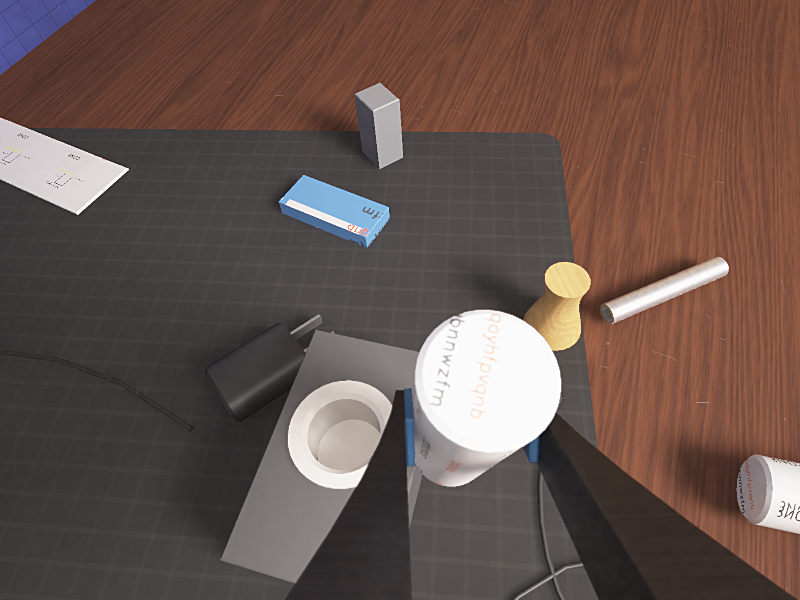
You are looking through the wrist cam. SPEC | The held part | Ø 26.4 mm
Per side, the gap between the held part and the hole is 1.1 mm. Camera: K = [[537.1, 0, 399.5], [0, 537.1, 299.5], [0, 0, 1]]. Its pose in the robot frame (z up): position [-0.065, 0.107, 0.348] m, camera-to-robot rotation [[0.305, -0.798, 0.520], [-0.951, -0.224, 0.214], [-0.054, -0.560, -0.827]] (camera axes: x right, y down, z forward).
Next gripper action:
Tilt the held part's rear end 12 degrees away from the camera, pivoting on its tip. Shift the held part 36.8 mm left and 19.5 mm away from the camera. Then push it straight in.
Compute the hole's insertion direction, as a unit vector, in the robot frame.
[0.00, 0.00, -1.00]
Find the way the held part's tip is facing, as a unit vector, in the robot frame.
[0.18, 0.10, -0.98]
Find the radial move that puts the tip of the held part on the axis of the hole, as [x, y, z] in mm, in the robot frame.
[-0.4, 41.7, 0.0]
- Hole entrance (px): [343, 431]
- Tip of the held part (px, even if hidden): [449, 446]
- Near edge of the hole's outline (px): [347, 467]
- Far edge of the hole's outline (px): [338, 397]
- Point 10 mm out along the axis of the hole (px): [339, 421]
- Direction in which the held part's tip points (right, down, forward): [0.01, 0.39, 0.92]
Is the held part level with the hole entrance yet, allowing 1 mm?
No
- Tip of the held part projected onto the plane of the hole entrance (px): [448, 461]
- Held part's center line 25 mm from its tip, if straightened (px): [451, 418]
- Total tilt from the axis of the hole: 12 degrees
